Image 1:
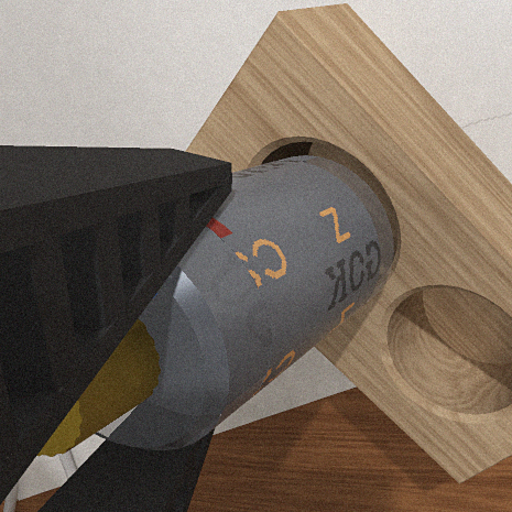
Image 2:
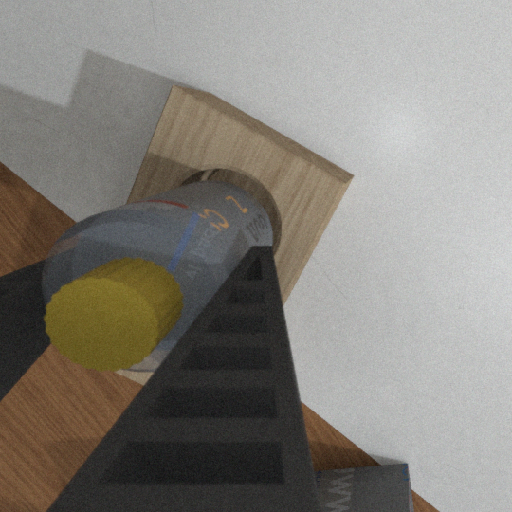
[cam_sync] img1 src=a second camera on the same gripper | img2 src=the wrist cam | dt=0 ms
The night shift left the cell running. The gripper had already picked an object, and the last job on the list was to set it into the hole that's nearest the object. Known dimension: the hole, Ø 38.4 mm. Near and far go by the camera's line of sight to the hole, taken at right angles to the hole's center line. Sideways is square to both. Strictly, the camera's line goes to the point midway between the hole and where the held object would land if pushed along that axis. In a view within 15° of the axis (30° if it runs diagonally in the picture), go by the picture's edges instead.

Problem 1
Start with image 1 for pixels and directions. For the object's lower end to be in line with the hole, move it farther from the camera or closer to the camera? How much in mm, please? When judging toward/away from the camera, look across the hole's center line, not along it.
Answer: farther, 1.3 mm

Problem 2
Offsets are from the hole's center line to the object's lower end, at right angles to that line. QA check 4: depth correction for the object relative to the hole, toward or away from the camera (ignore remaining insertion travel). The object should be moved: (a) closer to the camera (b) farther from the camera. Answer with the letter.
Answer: b

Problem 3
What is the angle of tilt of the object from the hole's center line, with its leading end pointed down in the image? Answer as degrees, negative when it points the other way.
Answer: 5

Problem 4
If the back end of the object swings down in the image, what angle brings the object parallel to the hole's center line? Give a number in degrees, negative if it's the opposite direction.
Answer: 5

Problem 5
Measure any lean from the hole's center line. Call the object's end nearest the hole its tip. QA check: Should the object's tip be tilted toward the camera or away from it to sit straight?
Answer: The tip should be tilted 6° toward the camera.
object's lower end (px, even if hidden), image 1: (323, 234)
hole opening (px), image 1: (319, 223)
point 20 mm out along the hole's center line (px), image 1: (265, 260)
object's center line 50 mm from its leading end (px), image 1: (147, 325)
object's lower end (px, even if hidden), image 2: (218, 233)
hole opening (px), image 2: (222, 223)
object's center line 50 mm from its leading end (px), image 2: (152, 286)
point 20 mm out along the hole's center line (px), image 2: (194, 238)
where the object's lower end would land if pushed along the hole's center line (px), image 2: (221, 231)
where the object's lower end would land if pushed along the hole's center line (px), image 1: (329, 229)
